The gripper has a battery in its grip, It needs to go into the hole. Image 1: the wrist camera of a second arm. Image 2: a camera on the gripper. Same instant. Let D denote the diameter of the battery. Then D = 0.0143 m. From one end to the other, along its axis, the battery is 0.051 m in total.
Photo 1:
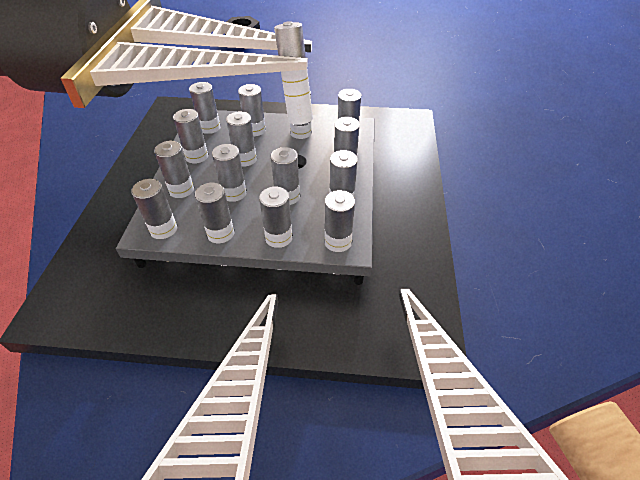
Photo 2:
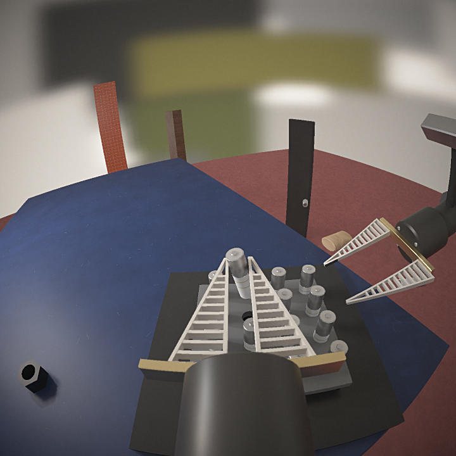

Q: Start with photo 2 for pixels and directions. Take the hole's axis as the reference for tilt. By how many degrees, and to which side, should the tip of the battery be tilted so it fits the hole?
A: 11° to the left
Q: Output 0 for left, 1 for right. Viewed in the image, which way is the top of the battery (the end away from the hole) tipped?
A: 0
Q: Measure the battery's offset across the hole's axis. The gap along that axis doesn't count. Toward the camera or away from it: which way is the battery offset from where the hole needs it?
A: Away
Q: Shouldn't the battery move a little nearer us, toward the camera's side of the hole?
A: Yes
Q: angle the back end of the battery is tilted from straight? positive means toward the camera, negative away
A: +8°
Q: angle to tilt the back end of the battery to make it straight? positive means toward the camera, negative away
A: -8°
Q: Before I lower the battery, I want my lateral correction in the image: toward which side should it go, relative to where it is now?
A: The right.
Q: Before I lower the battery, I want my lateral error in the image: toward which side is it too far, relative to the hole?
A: The left.
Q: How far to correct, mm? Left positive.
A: -1.8 mm
